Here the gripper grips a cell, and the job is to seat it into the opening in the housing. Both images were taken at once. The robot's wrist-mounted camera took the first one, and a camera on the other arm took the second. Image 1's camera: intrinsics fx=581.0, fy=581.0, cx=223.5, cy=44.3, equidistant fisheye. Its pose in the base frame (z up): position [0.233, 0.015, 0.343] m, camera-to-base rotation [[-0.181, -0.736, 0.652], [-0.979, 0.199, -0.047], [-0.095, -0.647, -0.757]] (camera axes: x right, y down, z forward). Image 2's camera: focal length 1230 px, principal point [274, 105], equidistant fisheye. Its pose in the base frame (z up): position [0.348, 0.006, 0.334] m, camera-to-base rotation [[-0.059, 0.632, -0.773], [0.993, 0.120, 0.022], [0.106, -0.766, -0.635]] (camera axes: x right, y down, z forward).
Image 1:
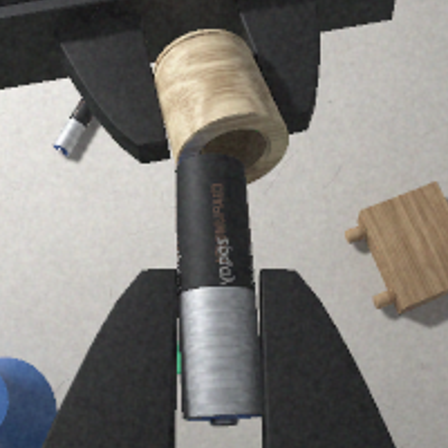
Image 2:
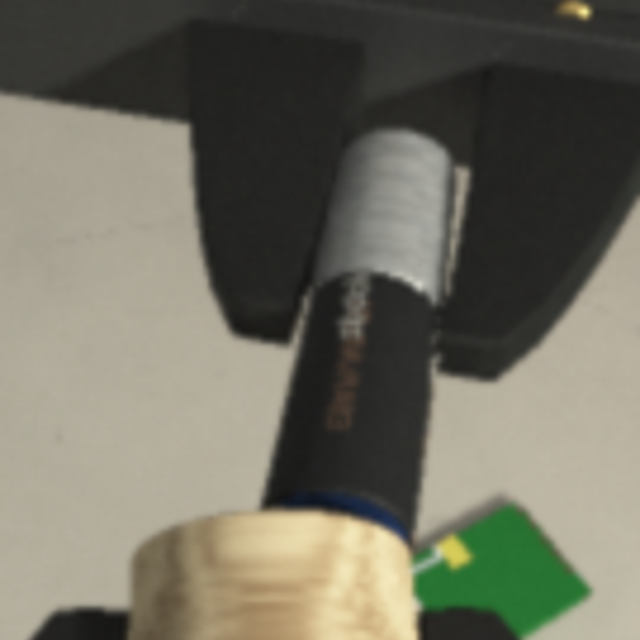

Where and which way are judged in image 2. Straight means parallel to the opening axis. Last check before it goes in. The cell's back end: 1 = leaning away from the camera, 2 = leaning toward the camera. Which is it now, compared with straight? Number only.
1

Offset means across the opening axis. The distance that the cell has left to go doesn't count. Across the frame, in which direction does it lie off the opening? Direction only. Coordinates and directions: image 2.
right

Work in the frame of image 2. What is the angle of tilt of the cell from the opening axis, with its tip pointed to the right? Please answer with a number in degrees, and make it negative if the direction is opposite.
-12

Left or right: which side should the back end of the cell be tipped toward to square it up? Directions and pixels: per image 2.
Left

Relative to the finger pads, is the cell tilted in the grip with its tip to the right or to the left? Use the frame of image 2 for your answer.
right
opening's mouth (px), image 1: [234, 155]
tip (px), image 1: [210, 169]
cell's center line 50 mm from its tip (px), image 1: [224, 418]
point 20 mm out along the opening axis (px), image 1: [263, 233]
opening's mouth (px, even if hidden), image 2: [270, 562]
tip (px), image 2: [334, 536]
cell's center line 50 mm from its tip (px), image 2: [397, 176]
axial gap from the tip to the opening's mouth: 2 mm
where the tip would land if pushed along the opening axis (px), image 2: [335, 559]
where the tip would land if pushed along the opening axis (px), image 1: [207, 160]

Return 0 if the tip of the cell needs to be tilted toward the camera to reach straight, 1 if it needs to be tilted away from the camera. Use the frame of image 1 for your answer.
1

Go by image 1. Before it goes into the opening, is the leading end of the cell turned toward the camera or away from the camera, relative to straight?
toward
